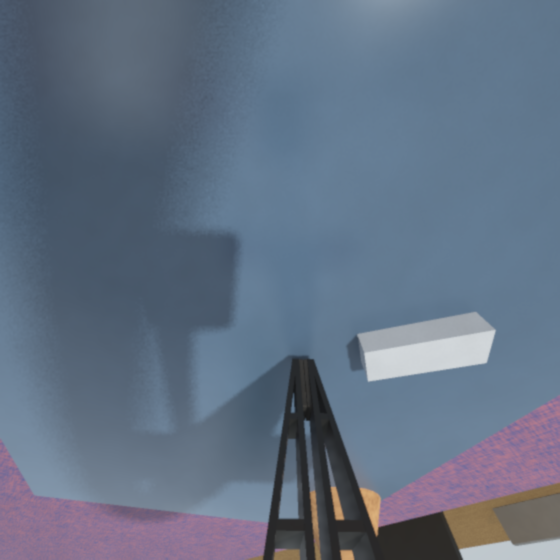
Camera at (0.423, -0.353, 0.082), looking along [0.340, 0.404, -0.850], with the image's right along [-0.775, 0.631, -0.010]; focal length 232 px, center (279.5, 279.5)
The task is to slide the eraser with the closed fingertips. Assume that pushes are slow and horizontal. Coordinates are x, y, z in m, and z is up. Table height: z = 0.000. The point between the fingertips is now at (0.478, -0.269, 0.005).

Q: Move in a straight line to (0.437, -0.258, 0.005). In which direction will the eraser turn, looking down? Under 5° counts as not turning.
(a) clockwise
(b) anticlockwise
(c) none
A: a
